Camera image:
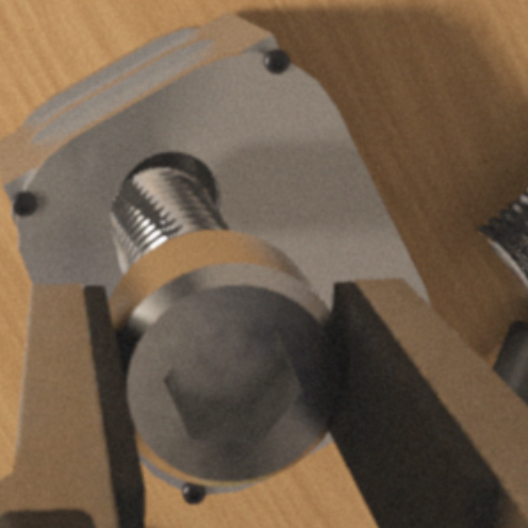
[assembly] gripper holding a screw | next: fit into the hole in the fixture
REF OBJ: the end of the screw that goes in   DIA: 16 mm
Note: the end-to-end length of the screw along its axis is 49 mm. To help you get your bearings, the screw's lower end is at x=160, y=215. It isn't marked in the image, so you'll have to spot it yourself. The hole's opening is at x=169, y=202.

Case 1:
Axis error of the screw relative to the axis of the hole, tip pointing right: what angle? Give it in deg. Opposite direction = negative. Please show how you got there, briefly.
Tip at x=160, y=215
30 mm back along its center line: x=198, y=303
If it were straight, that would be at x=217, y=305
The difference has a component of 19.5 px left
At about 8.08 px/mm, that's 19.5 / 8.08 = 2.4 mm
Its rear end leans asin(2.4 / 30) = 5° that way, so its tip points right
=> 5
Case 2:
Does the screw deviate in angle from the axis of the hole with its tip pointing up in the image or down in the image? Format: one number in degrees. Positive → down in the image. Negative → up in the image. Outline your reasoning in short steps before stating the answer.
Tip at x=160, y=215
30 mm back along its center line: x=198, y=303
If it were straight, that would be at x=217, y=305
The difference has a component of 2.7 px up in the image
At about 7.76 px/mm, that's 2.7 / 7.76 = 0.3 mm
Its rear end leans asin(0.3 / 30) = 1° that way, so its tip points down in the image
=> 1
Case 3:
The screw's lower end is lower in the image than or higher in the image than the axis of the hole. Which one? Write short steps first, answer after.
Tip at x=160, y=215, hole at x=169, y=202
Gap along the axis ≈ 11.0 mm
Pushed straight in, it lands at x=145, y=191
Its miss has a component of 12.0 px up in the image
Scale that way ≈ 5.84 px/mm
Offset = 12.0 / 5.84 = 2.1 mm
=> Higher
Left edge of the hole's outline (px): x=117, y=204
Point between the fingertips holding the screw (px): x=215, y=353
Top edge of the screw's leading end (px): x=161, y=169
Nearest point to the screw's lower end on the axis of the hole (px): x=186, y=227
